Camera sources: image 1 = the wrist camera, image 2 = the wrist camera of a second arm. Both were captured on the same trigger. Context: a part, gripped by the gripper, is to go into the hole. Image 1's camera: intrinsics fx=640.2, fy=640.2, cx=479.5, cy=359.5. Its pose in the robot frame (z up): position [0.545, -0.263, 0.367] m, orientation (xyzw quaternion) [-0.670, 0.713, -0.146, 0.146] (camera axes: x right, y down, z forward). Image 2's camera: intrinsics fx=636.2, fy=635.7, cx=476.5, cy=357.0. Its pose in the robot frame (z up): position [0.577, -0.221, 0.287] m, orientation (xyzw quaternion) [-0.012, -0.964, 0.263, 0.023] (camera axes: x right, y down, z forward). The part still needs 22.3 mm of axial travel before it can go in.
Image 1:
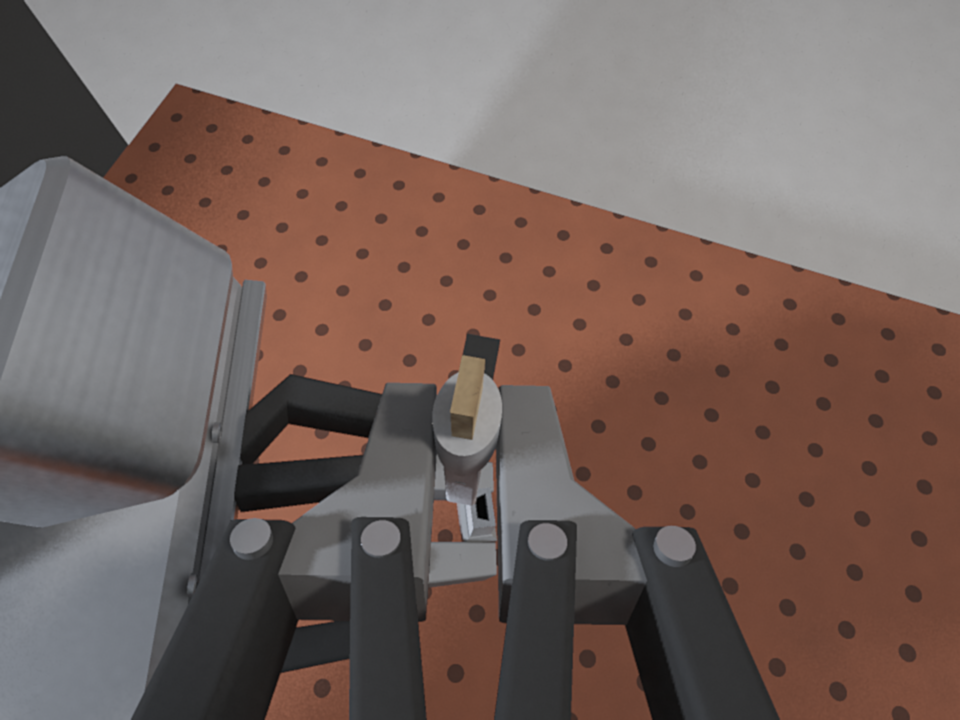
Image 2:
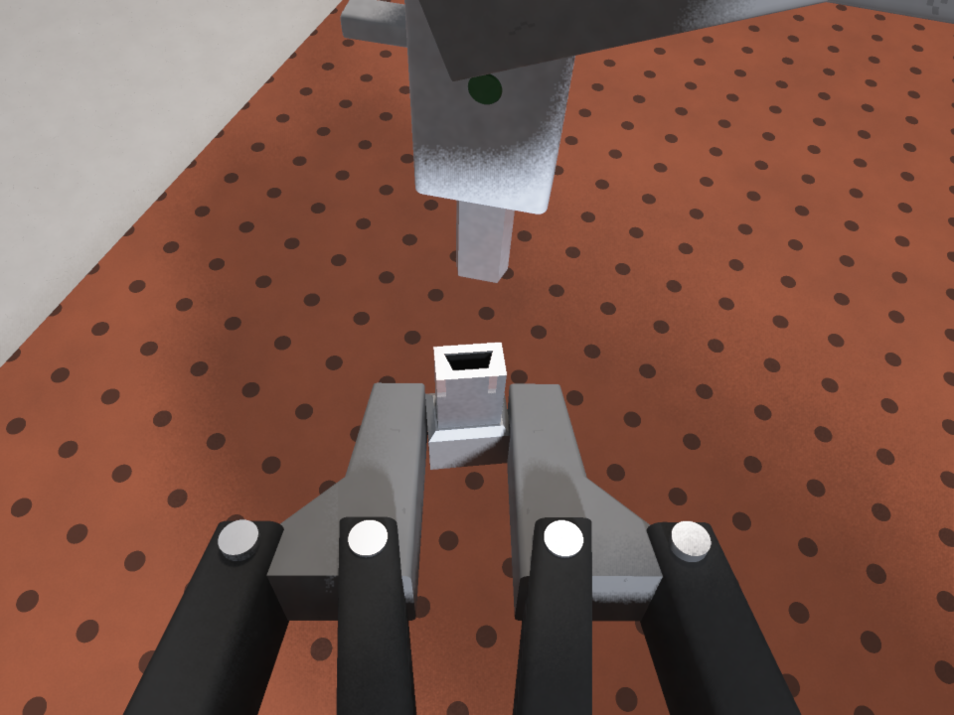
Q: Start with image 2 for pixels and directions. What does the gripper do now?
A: Tilt the part's back end 3° farther from the camera, pivoting on its tip. Roll it 18° counterclockwise, as seen from its back end. Move the part 1 mm left and 5 mm farther from the camera. Then slide it straight in.
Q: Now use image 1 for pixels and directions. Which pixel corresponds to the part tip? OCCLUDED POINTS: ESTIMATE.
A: [465, 488]
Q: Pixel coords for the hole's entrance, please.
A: [481, 507]
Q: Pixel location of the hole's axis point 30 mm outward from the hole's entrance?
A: [494, 476]
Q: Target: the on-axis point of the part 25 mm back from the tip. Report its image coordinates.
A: [466, 455]
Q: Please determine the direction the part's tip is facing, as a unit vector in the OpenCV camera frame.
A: [-0.03, 0.41, 0.91]
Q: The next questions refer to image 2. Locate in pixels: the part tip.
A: [479, 272]
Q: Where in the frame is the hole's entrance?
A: [469, 360]
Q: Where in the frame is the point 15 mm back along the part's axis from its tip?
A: [487, 149]
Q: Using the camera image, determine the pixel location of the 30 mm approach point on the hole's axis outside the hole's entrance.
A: [477, 176]
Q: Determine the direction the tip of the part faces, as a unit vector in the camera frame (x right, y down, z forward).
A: [-0.04, 0.54, 0.84]
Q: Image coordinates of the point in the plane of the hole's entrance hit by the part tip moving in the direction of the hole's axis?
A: [473, 393]
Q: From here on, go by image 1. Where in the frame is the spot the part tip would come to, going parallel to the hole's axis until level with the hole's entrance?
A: [460, 509]
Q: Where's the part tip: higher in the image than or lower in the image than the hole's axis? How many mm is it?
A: 1 mm lower
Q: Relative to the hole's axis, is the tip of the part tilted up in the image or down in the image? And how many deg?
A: 0°
